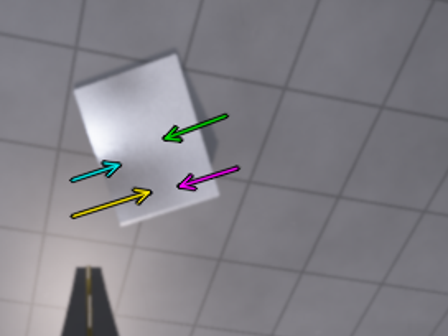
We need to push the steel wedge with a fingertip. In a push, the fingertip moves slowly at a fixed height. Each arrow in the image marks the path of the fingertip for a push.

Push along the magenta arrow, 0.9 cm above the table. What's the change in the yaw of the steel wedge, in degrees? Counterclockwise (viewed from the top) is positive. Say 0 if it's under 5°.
-22
